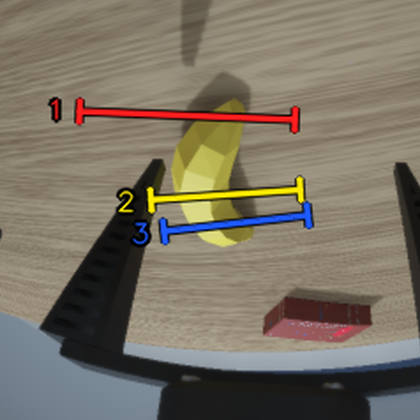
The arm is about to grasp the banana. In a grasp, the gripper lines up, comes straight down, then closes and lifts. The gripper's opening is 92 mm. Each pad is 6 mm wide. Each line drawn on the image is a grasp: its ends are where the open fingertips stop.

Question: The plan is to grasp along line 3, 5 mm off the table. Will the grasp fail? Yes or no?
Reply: No
